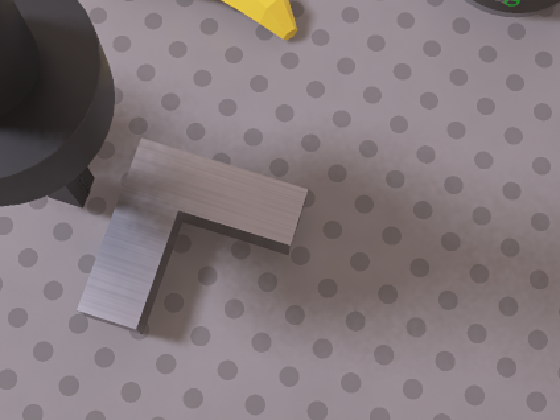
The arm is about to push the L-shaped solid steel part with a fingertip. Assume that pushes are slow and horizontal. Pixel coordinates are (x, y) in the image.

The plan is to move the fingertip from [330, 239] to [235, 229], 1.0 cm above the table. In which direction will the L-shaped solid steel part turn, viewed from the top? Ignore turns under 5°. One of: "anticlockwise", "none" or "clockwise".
none
